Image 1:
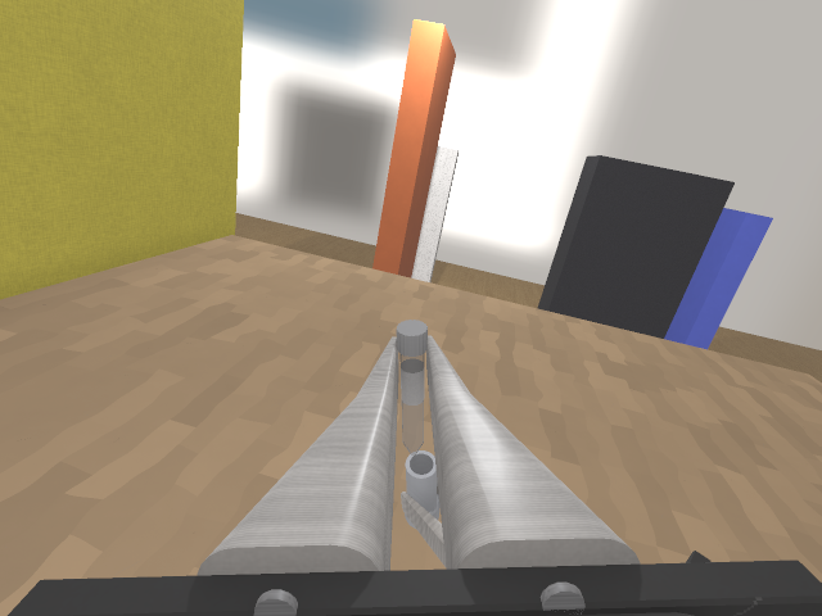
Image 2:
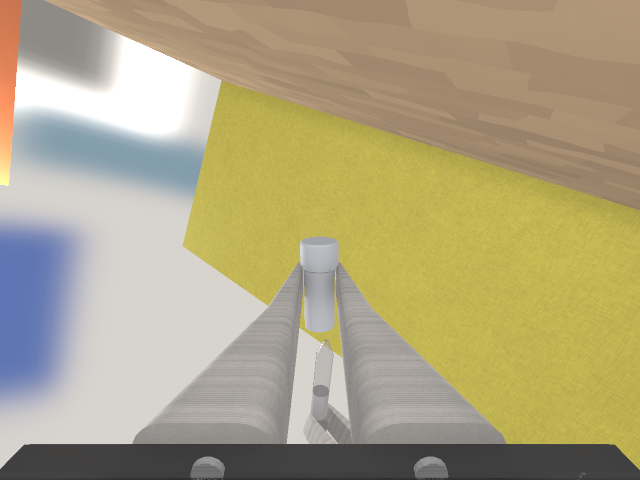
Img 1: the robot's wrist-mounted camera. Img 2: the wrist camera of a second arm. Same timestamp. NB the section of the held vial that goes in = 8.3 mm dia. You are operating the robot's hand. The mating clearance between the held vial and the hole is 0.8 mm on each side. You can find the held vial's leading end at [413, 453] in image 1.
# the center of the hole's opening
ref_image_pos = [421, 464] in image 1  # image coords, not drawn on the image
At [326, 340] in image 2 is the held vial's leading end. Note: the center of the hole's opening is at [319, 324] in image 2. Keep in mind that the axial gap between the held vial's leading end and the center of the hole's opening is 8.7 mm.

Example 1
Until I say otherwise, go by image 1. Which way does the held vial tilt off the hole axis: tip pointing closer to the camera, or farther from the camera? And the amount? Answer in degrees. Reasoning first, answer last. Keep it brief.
Tip at [413, 453]
50 mm back along its center line: [412, 351]
If it were straight, that would be at [410, 362]
The difference has a component of 11.3 px farther from the camera
At about 2.01 px/mm, that's 11.3 / 2.01 = 5.6 mm
Its tail end leans asin(5.6 / 50) = 6° that way, so its tip points closer to the camera
Answer: closer, 6 degrees

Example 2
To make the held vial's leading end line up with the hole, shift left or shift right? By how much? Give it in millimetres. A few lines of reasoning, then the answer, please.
Tip at [413, 453], hole at [421, 464]
Gap along the axis ≈ 8.7 mm
Pushed straight in, it lands at [413, 466]
Its miss has a component of 7.7 px left
Scale that way ≈ 2.41 px/mm
Offset = 7.7 / 2.41 = 3.2 mm
Answer: right, 3.2 mm
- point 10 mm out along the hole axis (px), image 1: [421, 449]
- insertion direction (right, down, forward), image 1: [0.02, 0.80, 0.61]
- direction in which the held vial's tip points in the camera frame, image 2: [0.09, -0.94, -0.33]
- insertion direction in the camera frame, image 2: [0.00, -0.96, -0.26]
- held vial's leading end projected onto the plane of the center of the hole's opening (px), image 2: [326, 323]
